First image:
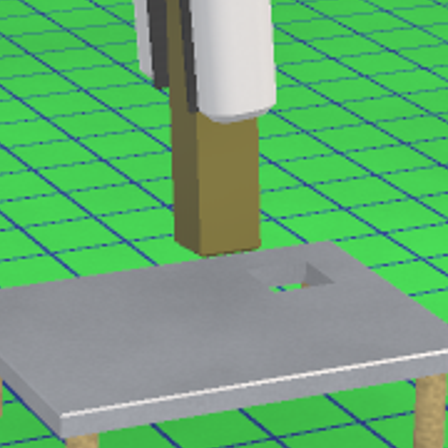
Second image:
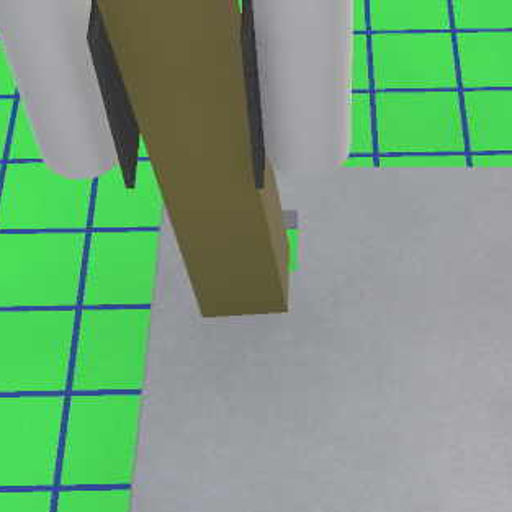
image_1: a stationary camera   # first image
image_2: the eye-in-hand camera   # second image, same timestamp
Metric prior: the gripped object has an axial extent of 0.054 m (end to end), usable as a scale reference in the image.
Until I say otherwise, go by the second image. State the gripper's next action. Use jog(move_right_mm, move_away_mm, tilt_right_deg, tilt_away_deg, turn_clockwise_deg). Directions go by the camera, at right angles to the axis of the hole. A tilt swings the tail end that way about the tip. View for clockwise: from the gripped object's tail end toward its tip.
jog(1.8, 13.4, 6, -1, 0)

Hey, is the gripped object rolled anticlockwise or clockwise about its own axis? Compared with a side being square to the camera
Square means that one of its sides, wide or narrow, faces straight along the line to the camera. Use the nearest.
Clockwise

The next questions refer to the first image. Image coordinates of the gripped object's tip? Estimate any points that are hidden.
[217, 247]

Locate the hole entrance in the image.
[290, 276]

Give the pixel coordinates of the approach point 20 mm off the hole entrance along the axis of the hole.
[292, 163]

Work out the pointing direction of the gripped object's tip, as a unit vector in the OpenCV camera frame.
[0.03, 0.93, 0.37]

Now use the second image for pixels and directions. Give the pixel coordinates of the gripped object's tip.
[247, 284]

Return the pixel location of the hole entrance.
[256, 240]

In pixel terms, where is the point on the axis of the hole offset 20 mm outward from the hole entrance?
[247, 136]

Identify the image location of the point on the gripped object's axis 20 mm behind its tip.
[218, 175]

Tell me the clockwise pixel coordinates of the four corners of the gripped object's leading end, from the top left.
[213, 258], [285, 253], [283, 311], [208, 316]

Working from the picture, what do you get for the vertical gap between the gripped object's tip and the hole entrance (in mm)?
7

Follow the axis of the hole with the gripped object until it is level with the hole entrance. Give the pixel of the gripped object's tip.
[251, 316]

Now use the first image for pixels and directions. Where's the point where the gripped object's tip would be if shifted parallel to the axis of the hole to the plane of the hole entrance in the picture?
[217, 287]
